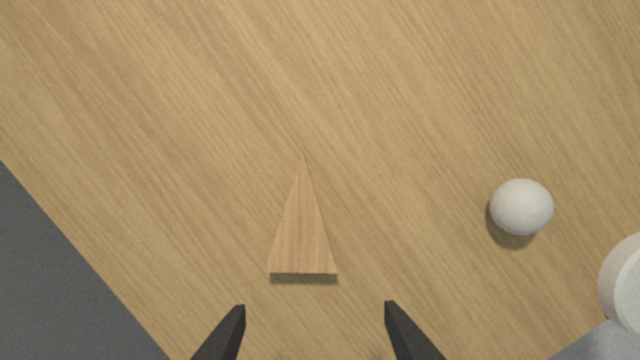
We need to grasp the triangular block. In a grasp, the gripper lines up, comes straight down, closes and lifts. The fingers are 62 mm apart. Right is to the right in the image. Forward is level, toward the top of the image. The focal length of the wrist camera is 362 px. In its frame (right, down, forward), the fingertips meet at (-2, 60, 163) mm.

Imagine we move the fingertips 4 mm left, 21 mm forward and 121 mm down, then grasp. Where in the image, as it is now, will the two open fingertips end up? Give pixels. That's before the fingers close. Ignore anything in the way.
(268, 210) and (348, 208)

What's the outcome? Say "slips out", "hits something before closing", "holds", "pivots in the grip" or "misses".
holds

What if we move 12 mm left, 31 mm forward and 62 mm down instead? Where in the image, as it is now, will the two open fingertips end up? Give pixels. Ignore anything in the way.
(243, 215) and (345, 213)

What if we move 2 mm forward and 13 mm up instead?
(240, 325) and (390, 321)

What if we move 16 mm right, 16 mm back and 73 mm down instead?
(291, 282) and (385, 279)

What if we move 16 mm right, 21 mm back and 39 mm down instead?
(288, 314) and (397, 311)

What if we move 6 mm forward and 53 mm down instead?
(261, 259) and (366, 257)

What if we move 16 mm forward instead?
(244, 280) and (384, 276)
